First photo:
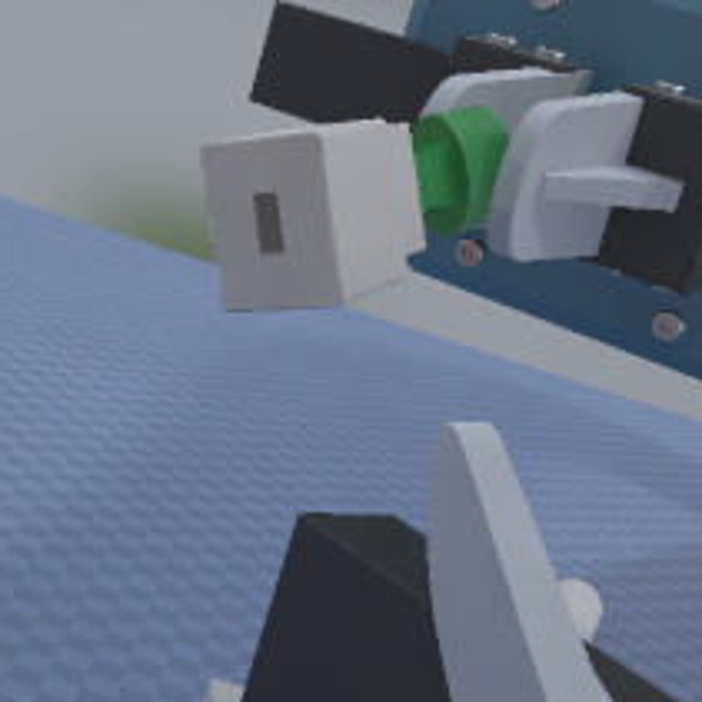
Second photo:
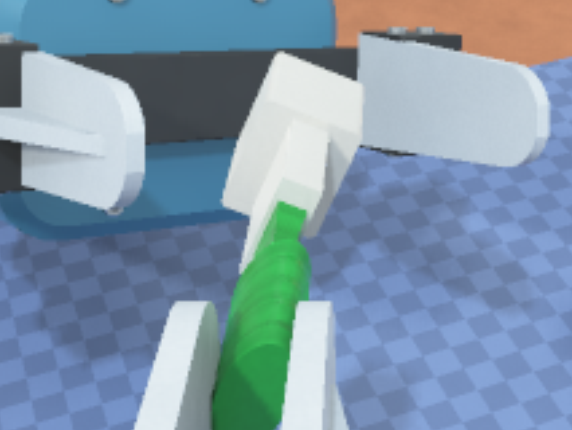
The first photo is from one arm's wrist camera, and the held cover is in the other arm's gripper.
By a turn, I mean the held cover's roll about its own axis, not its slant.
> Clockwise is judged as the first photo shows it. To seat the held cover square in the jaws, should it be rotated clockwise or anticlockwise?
Clockwise
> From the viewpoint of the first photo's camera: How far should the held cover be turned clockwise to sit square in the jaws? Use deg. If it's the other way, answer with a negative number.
+24
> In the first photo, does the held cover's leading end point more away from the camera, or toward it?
Toward
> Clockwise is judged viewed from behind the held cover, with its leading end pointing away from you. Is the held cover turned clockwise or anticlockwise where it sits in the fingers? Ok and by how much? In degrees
24 degrees clockwise
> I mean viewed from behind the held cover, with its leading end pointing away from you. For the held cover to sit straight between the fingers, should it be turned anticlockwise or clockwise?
Anticlockwise
